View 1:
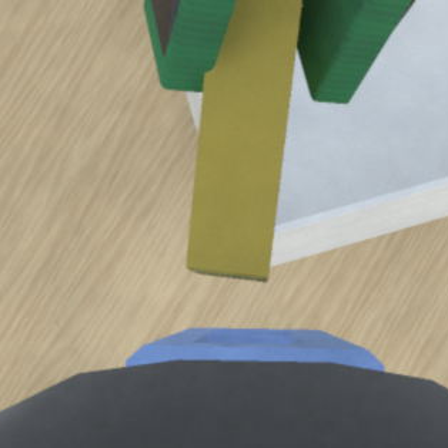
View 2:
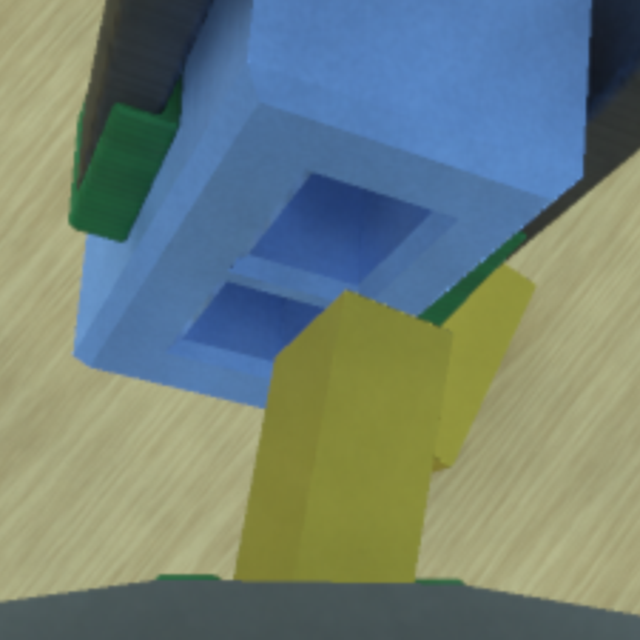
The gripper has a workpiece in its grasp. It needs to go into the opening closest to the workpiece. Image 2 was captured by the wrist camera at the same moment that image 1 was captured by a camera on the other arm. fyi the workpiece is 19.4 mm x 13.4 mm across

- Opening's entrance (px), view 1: [250, 339]
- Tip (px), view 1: [230, 276]
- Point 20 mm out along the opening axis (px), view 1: [252, 224]
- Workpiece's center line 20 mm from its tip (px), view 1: [243, 157]
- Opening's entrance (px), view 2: [337, 246]
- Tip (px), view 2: [360, 342]
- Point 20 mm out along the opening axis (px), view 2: [324, 411]
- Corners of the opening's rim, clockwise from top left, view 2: [314, 183], [437, 222], [356, 299], [246, 268]
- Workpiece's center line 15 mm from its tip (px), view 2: [339, 464]
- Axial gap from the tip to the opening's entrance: 11.0 mm
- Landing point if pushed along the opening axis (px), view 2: [367, 253]
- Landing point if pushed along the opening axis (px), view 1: [229, 339]
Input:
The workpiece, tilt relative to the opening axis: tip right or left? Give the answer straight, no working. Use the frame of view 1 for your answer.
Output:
Left
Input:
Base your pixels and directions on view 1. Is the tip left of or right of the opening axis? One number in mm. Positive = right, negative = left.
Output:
-3.7
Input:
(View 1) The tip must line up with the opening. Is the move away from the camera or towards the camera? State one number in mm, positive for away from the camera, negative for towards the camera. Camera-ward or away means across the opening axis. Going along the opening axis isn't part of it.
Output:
0.3
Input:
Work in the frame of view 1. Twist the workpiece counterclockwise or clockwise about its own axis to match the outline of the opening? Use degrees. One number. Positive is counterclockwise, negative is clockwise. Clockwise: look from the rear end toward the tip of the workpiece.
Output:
1
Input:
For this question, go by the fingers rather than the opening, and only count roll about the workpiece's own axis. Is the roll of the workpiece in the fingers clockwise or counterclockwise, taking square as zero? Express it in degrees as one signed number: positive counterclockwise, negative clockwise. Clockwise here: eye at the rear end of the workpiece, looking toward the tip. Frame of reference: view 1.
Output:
-24
